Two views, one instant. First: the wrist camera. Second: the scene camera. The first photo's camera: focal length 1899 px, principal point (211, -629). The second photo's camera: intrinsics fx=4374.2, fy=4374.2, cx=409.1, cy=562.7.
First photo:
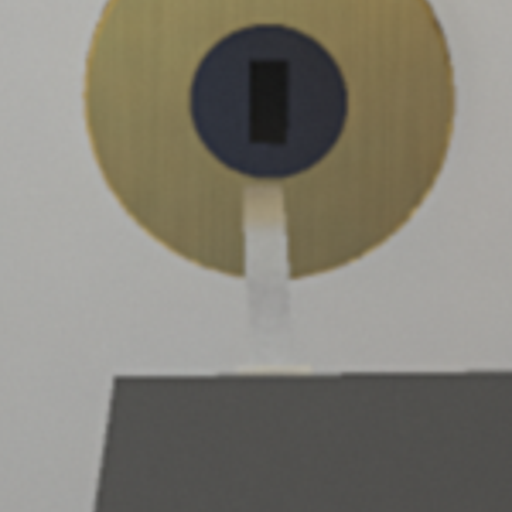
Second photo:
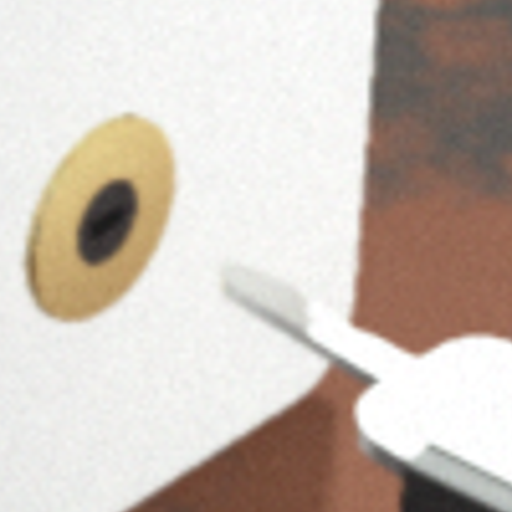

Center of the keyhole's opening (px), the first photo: (268, 101)
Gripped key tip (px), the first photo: (263, 199)
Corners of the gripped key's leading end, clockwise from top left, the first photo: (243, 186), (281, 185), (282, 211), (244, 212)
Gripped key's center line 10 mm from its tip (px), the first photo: (267, 288)
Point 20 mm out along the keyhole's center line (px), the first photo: (266, 232)
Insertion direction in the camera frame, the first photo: [0.04, -0.05, 1.00]
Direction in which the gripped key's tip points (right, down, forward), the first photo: [0.00, -0.12, 0.99]
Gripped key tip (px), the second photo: (223, 269)
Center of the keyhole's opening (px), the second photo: (107, 222)
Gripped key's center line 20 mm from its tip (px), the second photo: (337, 338)
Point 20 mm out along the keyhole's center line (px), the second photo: (225, 280)
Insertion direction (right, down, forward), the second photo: [-0.79, -0.41, 0.46]
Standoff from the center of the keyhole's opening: 18.4 mm
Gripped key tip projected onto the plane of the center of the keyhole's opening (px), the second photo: (114, 216)
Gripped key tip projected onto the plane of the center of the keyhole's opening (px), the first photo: (265, 82)
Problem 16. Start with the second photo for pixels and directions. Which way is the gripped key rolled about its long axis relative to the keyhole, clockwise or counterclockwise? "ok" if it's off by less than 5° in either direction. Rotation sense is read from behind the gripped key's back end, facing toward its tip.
ok
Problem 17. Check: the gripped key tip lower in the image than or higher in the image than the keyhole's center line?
Higher
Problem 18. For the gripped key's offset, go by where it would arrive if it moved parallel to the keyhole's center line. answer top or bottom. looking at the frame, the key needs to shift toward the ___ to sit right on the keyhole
bottom
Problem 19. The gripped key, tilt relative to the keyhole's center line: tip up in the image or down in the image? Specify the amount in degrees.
4° up
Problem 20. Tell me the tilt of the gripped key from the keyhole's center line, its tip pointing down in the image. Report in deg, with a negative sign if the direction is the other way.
-4
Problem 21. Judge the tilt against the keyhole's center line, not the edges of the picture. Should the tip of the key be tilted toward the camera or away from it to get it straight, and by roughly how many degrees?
Toward the camera, 2°
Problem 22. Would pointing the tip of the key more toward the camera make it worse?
No
